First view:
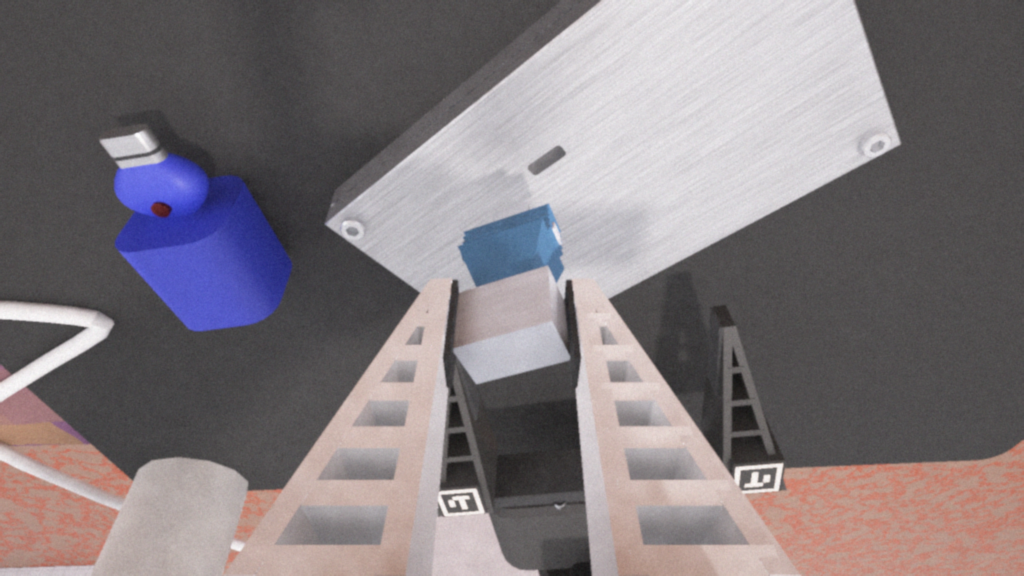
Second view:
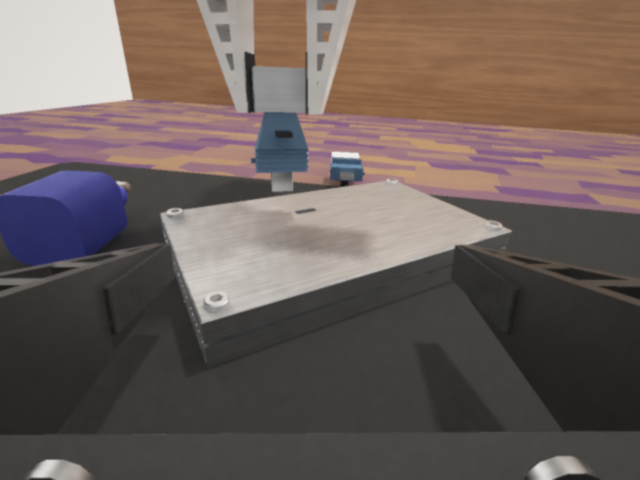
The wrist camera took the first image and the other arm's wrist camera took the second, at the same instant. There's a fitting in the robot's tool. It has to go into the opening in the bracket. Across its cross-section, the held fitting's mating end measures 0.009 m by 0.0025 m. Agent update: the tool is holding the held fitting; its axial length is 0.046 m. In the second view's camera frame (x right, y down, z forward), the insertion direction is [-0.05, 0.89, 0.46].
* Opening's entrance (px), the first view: (546, 160)

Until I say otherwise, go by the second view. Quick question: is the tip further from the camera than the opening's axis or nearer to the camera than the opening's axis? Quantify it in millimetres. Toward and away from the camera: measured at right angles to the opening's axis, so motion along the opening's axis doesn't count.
4.7 mm nearer

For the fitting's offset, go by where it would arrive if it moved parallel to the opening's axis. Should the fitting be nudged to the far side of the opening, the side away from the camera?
Yes

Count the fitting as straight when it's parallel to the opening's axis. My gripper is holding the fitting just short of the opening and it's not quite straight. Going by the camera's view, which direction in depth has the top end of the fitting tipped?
Away from the camera

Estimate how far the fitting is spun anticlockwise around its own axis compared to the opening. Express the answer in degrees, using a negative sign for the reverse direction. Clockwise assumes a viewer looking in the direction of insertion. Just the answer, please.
-17

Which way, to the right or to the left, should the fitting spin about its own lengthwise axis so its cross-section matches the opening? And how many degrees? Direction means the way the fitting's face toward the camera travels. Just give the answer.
17° right
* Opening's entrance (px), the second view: (305, 211)
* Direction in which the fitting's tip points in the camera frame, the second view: [-0.02, 0.92, 0.39]
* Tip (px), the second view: (282, 190)

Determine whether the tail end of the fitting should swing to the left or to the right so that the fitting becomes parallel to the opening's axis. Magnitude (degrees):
1° right
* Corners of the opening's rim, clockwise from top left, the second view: (293, 211), (313, 207), (317, 210), (297, 214)
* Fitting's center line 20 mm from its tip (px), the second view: (281, 141)
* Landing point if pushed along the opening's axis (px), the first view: (510, 184)

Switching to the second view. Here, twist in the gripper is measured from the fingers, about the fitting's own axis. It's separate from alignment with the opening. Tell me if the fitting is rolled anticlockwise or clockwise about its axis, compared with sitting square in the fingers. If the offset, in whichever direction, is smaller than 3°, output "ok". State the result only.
Anticlockwise
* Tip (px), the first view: (512, 210)
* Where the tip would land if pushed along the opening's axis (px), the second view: (282, 214)
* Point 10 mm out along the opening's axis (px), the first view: (550, 184)
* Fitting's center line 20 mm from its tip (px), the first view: (512, 263)
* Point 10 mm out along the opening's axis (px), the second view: (306, 189)
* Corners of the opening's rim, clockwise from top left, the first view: (525, 167), (559, 143), (567, 154), (534, 176)
